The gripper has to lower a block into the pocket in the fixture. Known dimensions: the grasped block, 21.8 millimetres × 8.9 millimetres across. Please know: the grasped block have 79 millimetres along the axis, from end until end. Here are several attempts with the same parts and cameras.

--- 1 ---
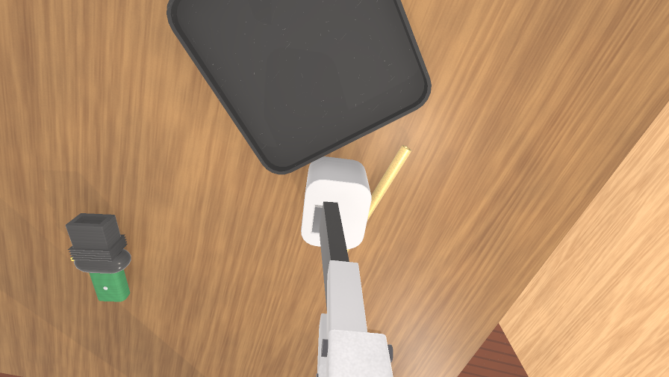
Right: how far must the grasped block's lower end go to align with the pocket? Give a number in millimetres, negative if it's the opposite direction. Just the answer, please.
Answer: -5.1

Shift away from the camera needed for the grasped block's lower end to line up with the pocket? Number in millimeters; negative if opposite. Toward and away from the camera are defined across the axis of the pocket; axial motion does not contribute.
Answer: 15.7

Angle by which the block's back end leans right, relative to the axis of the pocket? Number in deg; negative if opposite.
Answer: 5.2
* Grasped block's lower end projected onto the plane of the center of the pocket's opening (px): (328, 200)

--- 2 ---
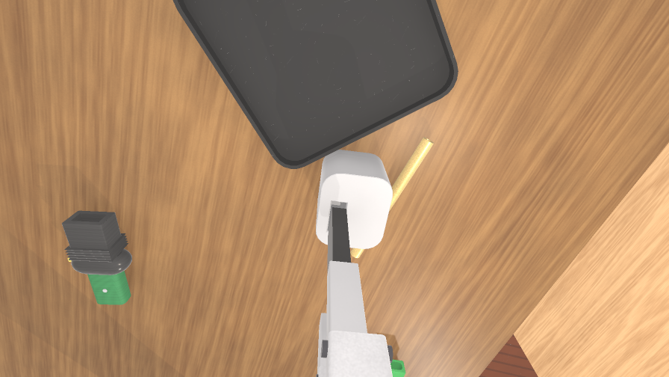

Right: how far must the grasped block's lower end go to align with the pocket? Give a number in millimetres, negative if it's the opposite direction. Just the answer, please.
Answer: 0.0

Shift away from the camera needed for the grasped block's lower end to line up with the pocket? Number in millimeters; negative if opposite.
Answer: 0.0

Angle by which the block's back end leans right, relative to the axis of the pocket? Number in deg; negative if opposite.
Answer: 0.0
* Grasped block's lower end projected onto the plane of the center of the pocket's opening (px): (336, 217)

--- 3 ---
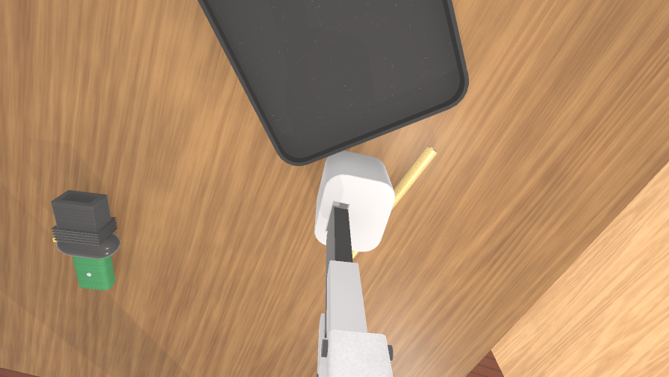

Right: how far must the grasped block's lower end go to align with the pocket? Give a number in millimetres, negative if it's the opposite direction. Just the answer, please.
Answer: 0.0

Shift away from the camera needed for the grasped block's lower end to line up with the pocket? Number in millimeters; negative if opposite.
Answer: 0.0

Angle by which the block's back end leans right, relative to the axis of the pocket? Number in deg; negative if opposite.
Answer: -0.1
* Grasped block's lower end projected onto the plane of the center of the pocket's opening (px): (336, 218)

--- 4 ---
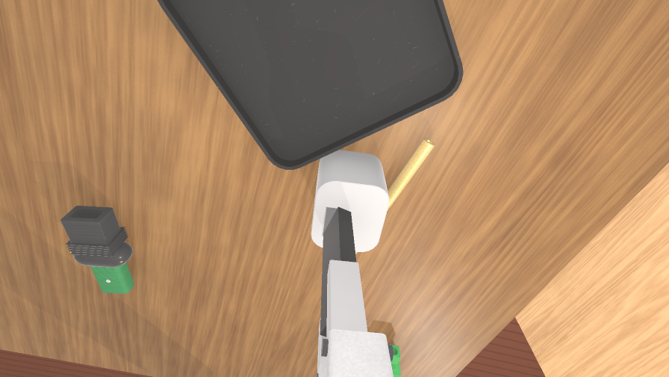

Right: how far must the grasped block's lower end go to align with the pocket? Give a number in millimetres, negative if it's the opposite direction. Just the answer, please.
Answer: -3.1

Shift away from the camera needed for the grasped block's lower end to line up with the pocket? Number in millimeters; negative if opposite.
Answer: 1.8

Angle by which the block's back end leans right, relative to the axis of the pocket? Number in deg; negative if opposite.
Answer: 1.3
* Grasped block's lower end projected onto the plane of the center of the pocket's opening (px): (336, 220)

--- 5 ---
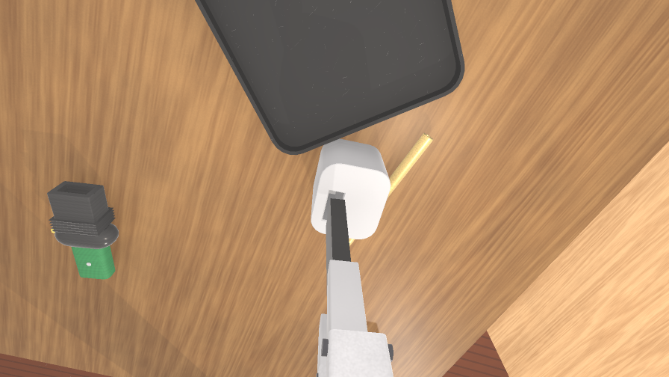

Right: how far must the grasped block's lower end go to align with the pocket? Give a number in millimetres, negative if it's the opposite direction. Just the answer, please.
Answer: -1.2

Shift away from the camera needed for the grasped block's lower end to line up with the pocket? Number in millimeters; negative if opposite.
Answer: 1.9

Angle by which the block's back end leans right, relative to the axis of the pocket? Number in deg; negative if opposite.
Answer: 0.5
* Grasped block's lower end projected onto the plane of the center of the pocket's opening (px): (334, 204)

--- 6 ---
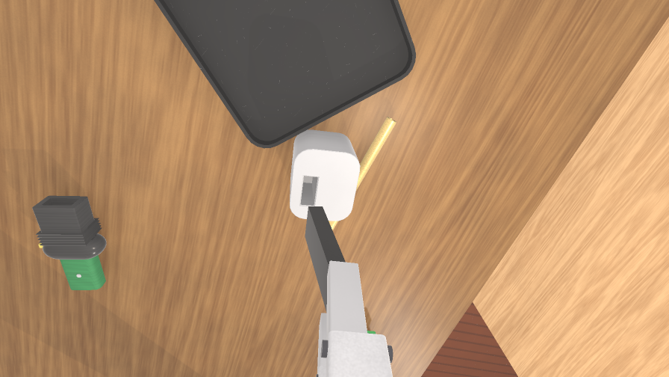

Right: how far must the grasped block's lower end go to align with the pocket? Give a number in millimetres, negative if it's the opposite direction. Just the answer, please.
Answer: -1.4

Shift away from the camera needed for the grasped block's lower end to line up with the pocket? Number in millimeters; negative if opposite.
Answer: -5.5

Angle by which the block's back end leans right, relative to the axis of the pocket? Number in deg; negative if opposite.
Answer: 8.2
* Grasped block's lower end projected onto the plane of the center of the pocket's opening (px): (311, 198)

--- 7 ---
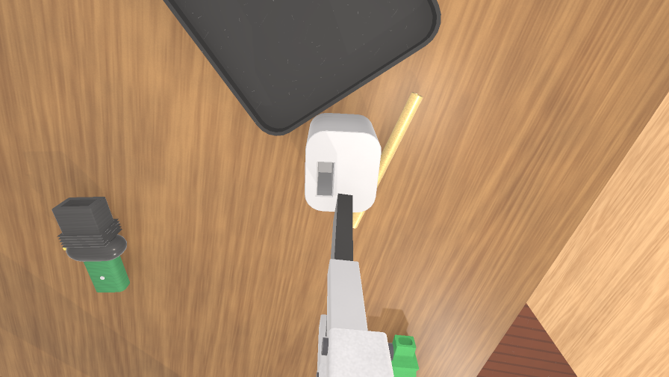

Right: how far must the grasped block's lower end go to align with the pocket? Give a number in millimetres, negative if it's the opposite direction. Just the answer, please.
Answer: -10.4

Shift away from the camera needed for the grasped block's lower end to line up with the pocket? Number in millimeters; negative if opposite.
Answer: -14.7

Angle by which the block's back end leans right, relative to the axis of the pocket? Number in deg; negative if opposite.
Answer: -3.3
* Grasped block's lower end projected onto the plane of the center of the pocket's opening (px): (342, 200)

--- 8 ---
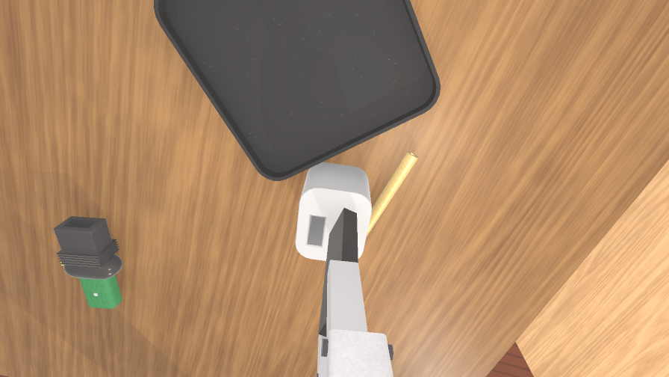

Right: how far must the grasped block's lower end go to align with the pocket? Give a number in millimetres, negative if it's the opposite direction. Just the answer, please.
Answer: -16.6

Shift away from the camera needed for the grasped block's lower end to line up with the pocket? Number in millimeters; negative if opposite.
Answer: 8.3

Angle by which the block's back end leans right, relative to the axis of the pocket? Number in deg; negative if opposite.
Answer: -0.6
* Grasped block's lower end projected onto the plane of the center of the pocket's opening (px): (342, 223)
